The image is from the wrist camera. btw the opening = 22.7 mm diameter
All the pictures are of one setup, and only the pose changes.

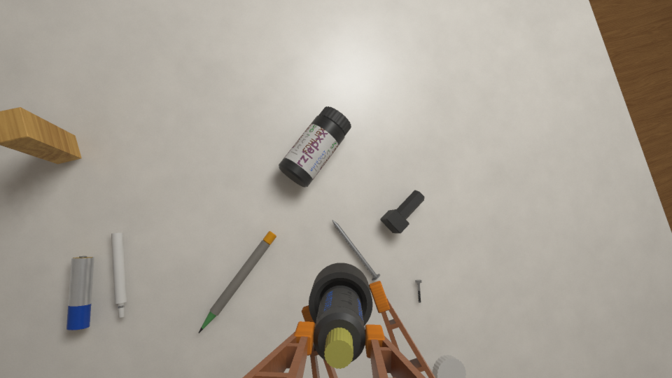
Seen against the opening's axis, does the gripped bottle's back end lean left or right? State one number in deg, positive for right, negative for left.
0

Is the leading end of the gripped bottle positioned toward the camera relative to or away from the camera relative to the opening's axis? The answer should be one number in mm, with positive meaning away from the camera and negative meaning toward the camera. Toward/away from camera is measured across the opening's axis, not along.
0.0

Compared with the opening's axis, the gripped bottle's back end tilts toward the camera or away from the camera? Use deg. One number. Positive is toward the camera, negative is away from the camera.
0
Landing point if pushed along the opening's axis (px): (340, 304)

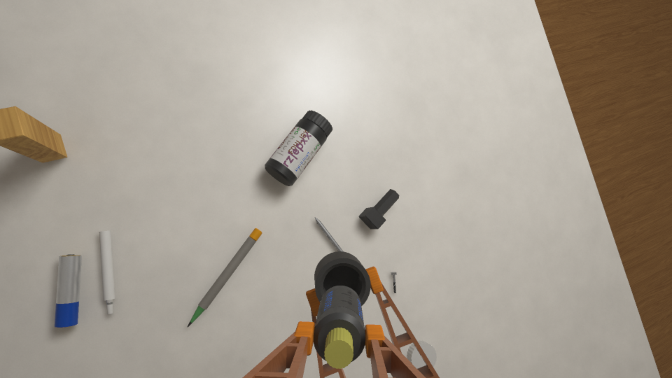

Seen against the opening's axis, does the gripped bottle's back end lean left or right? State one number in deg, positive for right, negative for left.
-5

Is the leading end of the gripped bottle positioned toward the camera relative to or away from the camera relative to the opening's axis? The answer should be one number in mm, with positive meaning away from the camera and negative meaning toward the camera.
0.5
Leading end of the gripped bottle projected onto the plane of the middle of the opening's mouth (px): (336, 289)

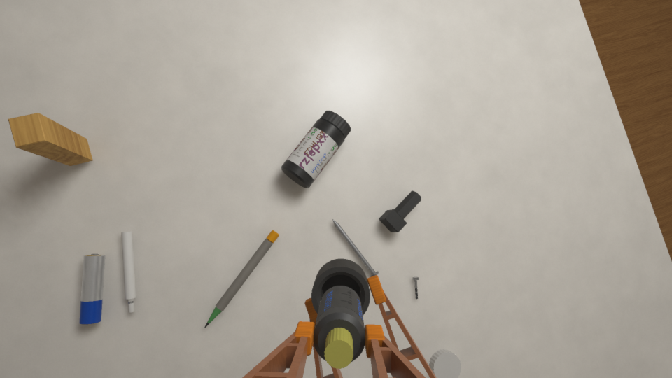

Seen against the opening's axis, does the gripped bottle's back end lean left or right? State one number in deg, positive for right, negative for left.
0

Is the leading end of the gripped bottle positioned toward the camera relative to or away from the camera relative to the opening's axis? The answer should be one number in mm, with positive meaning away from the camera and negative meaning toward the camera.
-0.9

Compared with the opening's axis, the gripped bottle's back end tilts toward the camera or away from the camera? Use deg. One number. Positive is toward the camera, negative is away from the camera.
0
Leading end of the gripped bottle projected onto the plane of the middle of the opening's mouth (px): (340, 294)

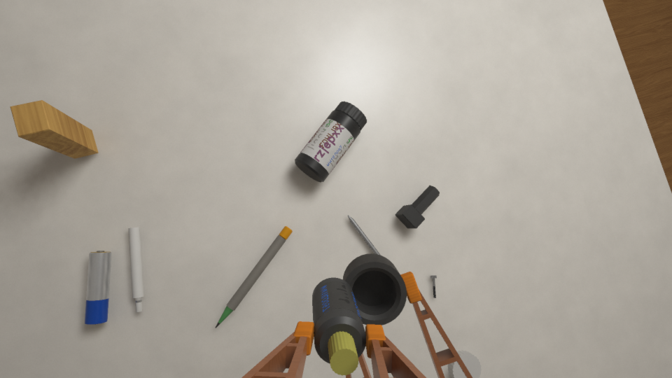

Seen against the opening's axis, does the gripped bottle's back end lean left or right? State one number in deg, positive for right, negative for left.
5

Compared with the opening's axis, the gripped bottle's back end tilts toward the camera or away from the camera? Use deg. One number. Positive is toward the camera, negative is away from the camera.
-8
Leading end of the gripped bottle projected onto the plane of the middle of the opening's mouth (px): (332, 294)

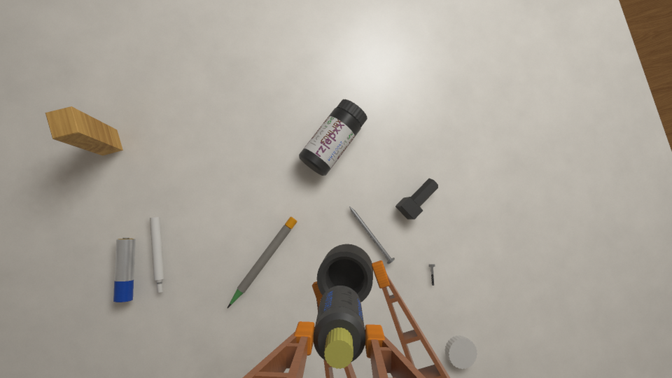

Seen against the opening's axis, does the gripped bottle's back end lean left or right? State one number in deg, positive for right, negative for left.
4

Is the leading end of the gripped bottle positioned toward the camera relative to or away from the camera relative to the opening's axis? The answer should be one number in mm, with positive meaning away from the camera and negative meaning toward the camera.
4.7

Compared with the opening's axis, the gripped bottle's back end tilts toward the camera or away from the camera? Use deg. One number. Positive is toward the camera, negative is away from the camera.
3
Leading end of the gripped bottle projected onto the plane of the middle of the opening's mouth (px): (344, 287)

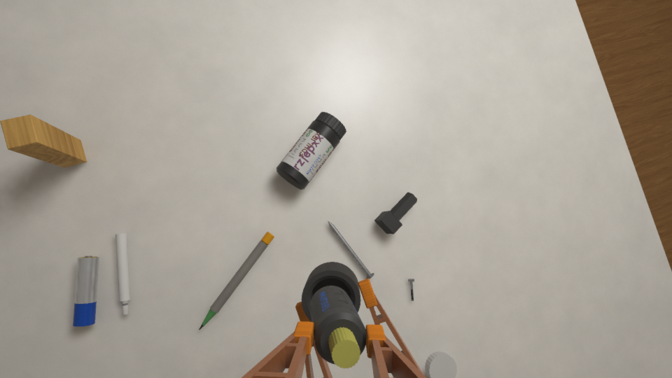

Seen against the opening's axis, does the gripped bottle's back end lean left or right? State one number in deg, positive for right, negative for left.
8

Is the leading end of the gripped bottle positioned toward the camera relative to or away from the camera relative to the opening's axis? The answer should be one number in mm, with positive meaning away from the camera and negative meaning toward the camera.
-2.6

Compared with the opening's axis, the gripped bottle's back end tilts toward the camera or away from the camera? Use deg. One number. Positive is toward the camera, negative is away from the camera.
1
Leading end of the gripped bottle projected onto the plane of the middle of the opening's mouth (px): (331, 295)
